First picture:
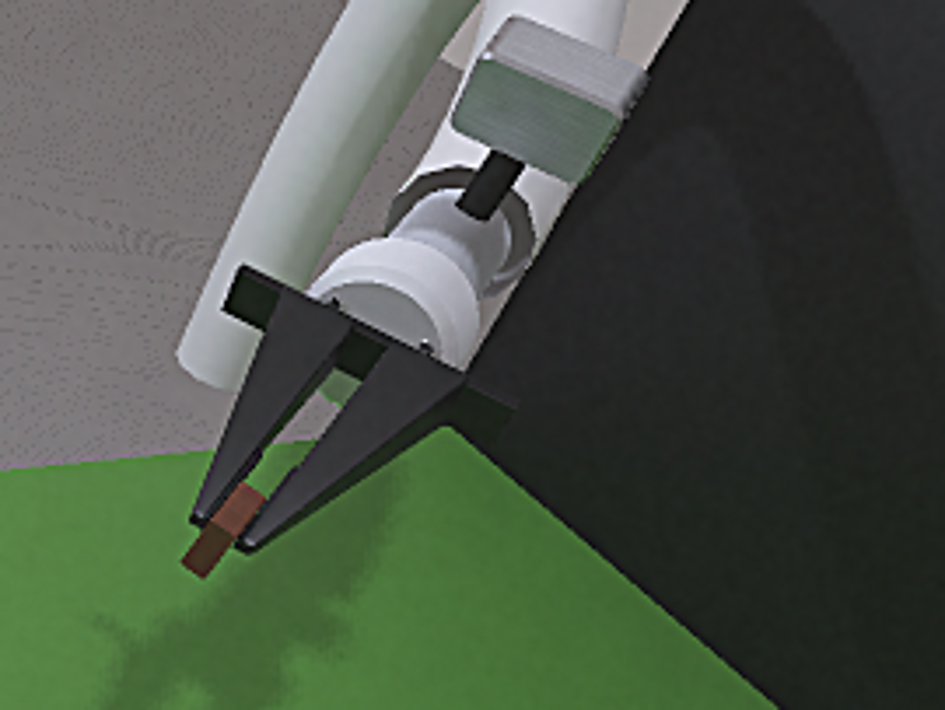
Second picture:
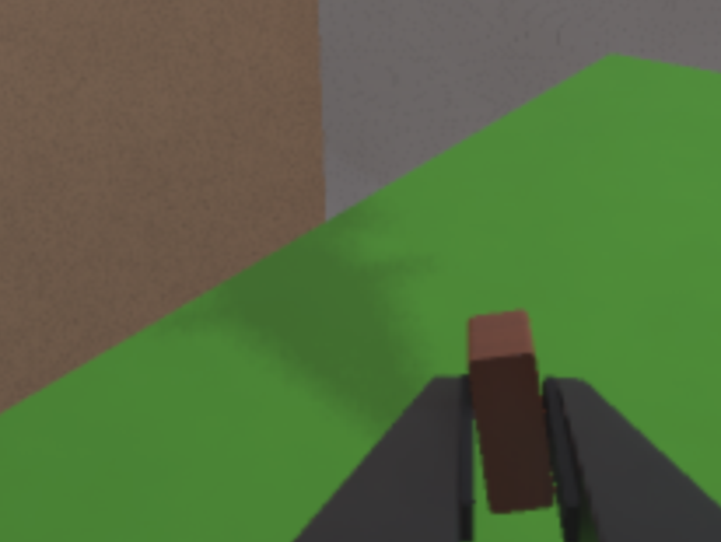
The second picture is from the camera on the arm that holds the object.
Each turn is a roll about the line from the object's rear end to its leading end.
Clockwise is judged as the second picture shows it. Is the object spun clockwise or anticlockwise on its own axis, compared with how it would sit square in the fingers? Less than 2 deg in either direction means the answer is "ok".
Anticlockwise
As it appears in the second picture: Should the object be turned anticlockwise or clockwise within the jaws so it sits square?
Clockwise
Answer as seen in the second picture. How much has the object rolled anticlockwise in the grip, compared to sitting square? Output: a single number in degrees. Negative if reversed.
9
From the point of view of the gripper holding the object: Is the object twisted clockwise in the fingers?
No
